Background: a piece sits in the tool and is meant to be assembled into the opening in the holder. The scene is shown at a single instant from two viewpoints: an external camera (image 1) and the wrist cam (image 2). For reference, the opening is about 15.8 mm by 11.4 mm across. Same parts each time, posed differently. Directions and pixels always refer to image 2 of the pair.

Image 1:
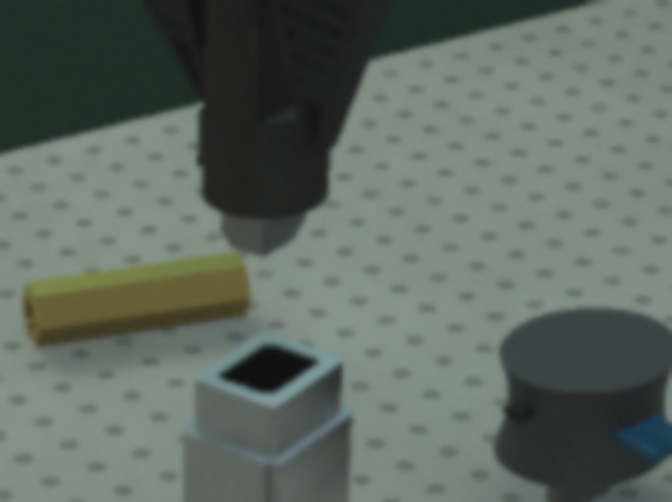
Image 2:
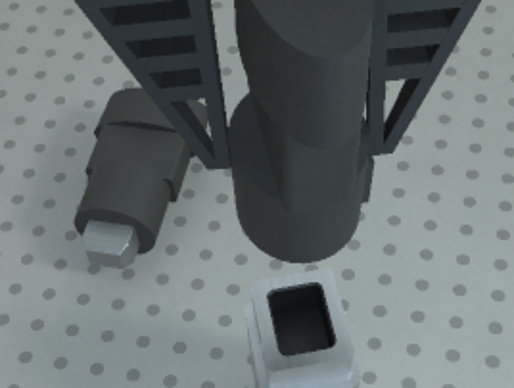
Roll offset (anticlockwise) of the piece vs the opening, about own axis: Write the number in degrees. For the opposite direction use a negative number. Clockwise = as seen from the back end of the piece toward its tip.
2.3
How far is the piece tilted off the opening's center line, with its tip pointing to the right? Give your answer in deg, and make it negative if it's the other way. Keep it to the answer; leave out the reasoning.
-0.8
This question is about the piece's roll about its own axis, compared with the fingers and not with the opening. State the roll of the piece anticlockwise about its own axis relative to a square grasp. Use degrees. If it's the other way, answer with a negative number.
10.7
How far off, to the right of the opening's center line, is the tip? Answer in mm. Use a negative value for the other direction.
-0.5
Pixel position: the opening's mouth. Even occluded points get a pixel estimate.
(301, 318)

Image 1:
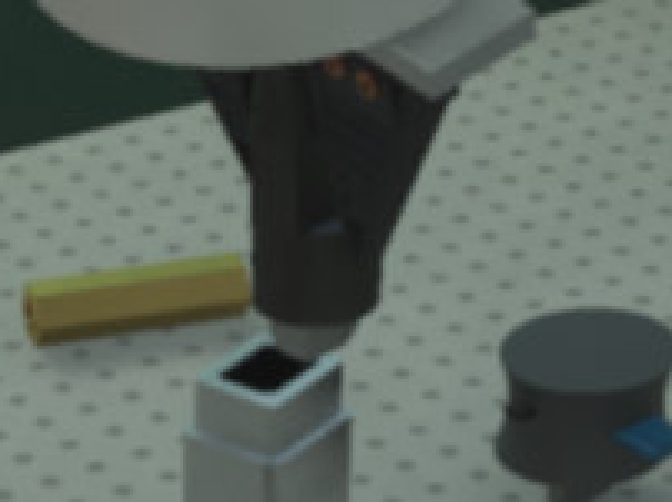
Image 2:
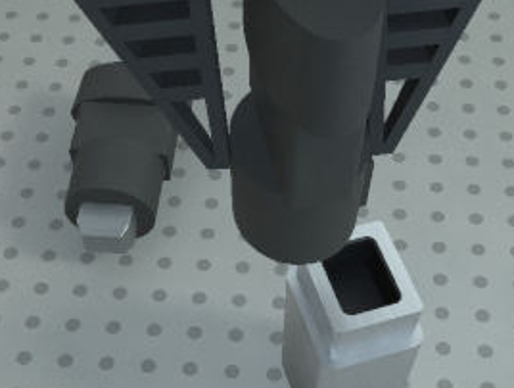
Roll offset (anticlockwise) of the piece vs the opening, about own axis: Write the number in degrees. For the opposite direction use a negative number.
-5.4
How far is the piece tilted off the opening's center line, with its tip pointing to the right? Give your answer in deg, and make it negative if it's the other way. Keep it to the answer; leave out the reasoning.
-0.3
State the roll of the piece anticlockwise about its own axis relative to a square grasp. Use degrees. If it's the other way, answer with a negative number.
10.5
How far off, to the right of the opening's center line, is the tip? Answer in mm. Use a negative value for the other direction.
-13.6
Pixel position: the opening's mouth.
(359, 274)

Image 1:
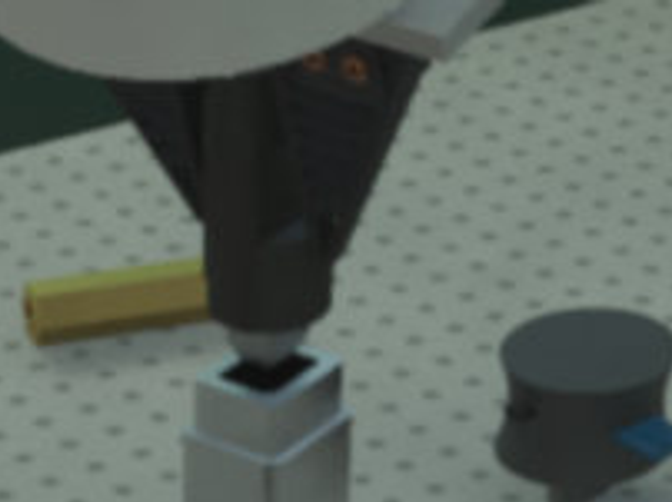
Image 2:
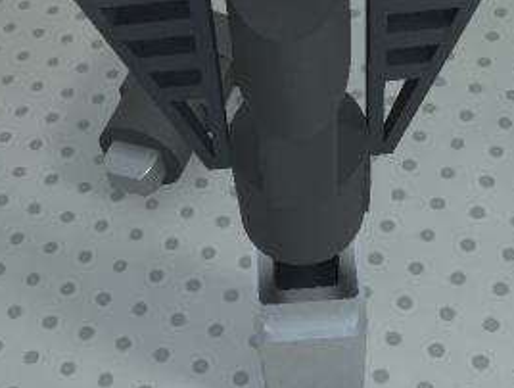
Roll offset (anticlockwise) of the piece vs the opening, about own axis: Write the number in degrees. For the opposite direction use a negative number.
0.0
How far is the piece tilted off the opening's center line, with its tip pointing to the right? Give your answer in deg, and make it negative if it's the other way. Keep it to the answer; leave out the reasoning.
0.0
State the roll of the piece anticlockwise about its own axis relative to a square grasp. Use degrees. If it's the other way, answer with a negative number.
0.0
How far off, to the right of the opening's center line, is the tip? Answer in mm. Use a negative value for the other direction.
0.0
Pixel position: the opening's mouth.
(305, 250)

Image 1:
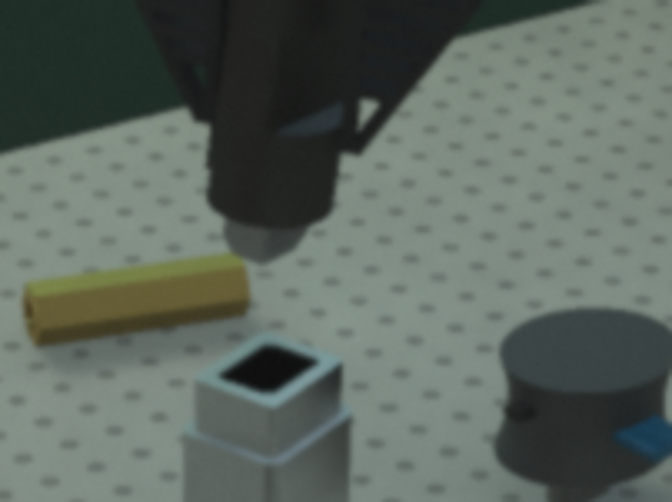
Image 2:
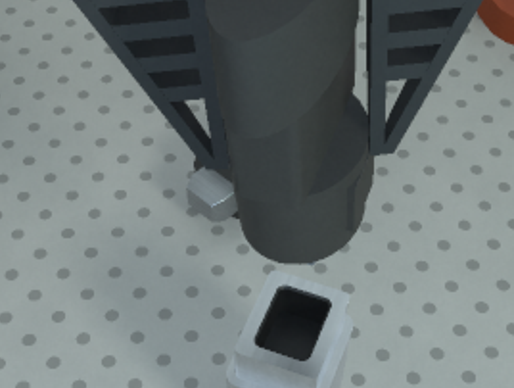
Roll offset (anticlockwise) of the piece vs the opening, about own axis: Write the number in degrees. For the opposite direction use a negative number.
0.4
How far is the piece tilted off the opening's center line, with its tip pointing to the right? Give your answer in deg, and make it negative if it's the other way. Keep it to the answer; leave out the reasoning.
5.6
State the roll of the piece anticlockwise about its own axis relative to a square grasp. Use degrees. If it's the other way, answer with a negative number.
-22.4
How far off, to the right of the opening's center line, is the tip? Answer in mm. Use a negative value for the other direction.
0.7
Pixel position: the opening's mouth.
(293, 322)

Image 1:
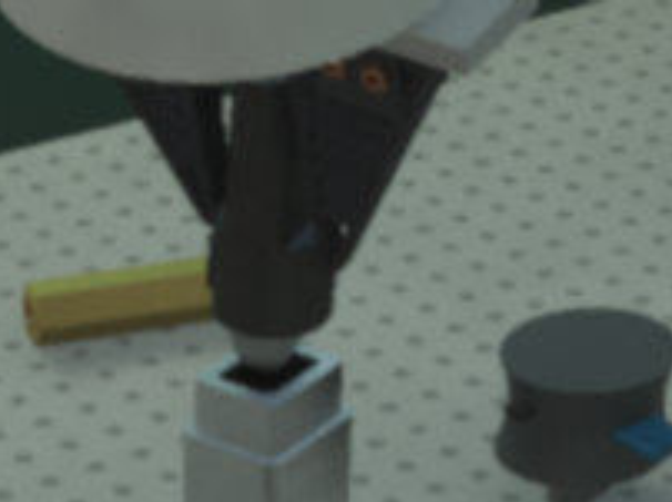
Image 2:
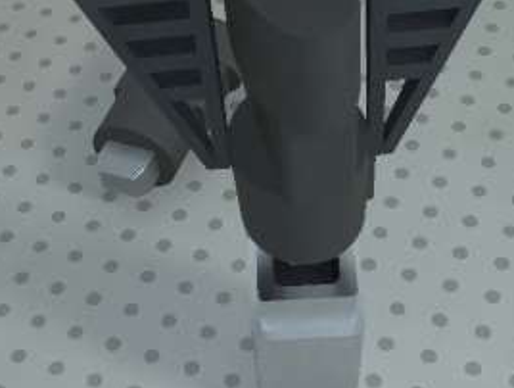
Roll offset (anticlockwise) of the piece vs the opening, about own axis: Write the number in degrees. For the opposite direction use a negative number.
13.3
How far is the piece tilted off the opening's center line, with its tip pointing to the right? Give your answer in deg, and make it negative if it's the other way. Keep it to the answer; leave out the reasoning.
2.1
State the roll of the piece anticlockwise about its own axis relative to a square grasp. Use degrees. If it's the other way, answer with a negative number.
13.3
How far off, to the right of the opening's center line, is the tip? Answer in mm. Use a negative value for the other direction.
0.0
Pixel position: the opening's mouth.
(304, 248)
